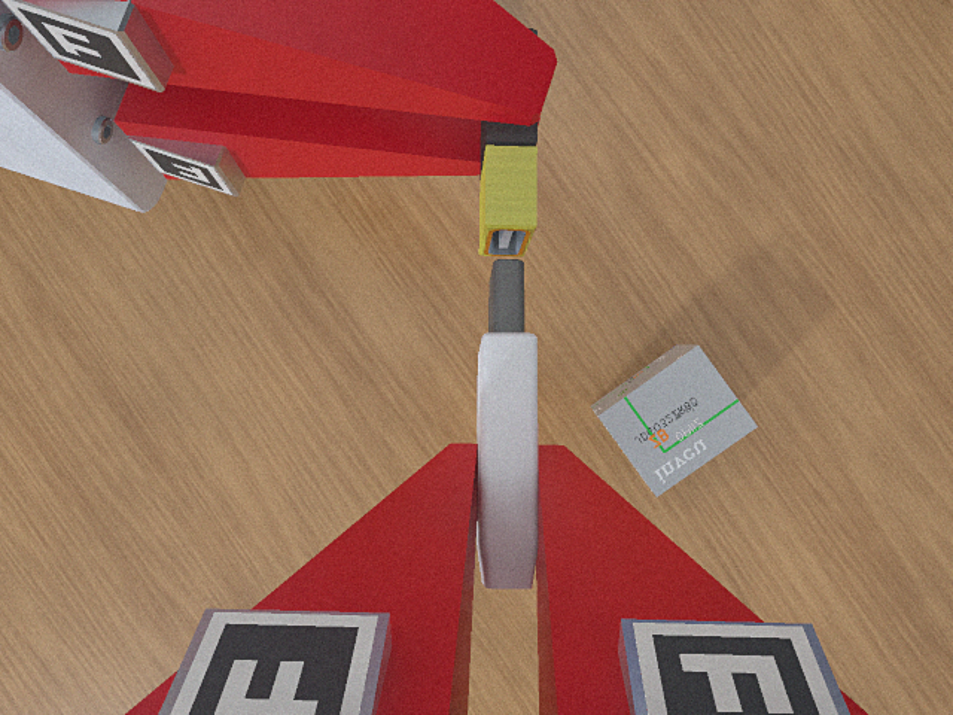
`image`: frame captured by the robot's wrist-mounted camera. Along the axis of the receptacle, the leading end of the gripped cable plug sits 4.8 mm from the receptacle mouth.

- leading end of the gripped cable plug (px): (505, 272)
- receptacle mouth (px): (506, 243)
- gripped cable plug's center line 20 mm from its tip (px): (505, 397)
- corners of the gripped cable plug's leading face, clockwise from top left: (493, 258), (525, 258), (516, 285), (488, 285)
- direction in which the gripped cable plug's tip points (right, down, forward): [0.01, -0.98, 0.20]
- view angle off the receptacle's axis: 75 deg
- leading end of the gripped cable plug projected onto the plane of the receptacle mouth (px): (506, 243)
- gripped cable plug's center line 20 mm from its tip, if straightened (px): (504, 398)

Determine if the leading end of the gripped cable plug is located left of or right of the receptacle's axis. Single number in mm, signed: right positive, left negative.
0.0

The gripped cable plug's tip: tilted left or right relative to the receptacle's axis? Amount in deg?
0 deg

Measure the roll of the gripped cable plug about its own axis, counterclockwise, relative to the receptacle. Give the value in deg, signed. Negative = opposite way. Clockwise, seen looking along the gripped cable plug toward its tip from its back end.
1

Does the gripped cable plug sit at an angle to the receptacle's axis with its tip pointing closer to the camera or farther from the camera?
farther

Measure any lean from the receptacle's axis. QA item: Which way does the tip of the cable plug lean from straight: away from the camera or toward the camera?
The tip leans 4° away from the camera.
